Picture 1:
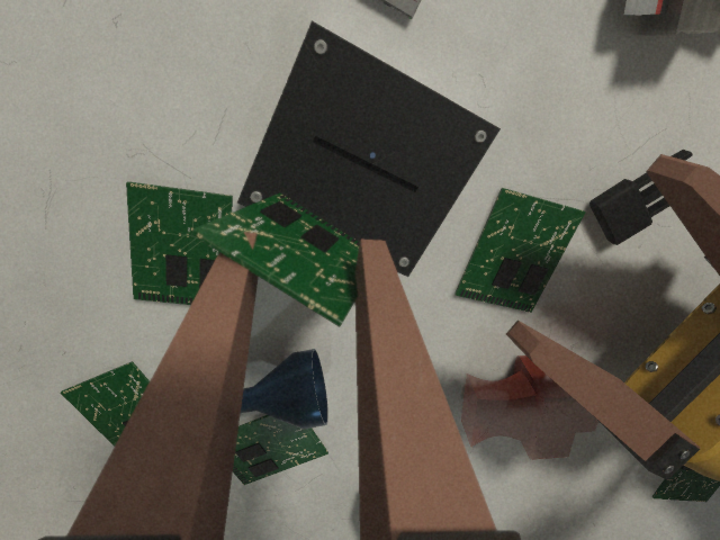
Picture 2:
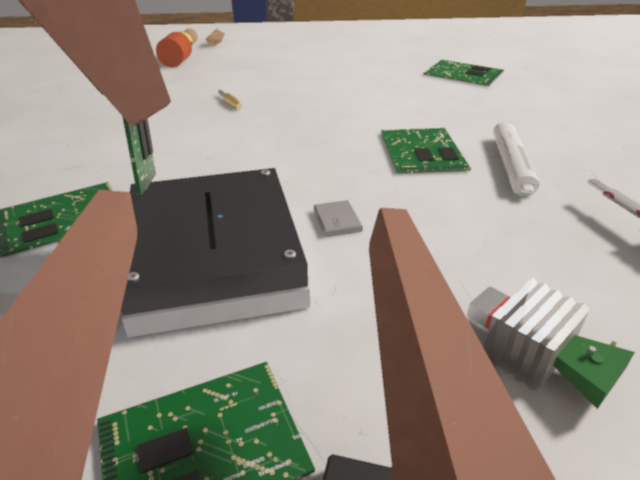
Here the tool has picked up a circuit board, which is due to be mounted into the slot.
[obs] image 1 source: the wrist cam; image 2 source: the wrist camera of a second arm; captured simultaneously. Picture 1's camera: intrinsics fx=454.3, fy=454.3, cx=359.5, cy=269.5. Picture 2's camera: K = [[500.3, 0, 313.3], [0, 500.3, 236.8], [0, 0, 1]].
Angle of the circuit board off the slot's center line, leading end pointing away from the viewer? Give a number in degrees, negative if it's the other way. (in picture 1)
12
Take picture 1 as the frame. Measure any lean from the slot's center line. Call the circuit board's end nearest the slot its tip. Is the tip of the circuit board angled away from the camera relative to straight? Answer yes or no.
yes
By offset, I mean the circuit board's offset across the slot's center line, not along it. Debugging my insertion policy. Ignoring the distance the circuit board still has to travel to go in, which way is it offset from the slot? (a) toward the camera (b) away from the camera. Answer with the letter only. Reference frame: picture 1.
b
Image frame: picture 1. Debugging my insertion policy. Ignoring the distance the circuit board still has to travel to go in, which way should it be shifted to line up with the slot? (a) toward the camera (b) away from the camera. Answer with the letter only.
a
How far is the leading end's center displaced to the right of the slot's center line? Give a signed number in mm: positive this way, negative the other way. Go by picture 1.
-17
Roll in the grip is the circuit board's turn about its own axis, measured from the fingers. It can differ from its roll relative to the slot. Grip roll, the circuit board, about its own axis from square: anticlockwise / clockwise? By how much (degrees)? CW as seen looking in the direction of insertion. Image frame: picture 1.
Clockwise, 25 degrees
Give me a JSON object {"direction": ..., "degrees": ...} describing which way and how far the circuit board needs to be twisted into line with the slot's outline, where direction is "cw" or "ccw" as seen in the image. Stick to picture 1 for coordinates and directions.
{"direction": "ccw", "degrees": 2}
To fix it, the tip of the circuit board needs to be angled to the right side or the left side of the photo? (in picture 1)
It needs to be angled to the left side.
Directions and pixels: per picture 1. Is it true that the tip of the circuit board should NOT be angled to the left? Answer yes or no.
no
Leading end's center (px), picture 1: [329, 226]
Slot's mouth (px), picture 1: [367, 165]
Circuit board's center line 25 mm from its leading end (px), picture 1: [306, 245]
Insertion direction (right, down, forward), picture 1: [-0.08, -0.46, 0.88]
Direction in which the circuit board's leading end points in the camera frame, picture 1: [0.21, -0.31, 0.93]
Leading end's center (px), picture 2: [147, 184]
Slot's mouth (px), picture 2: [210, 218]
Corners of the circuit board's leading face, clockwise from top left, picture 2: [152, 175], [156, 174], [141, 195], [137, 195]
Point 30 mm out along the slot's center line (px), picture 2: [199, 150]
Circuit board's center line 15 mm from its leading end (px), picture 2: [140, 144]
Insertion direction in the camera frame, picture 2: [0.01, 0.81, 0.59]
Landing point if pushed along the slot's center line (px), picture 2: [155, 218]
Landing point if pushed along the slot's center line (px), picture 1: [329, 210]
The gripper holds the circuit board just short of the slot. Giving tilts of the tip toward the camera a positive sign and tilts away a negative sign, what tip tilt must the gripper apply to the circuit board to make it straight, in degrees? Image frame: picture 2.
-19°
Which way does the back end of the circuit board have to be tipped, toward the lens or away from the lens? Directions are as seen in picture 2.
Toward the lens
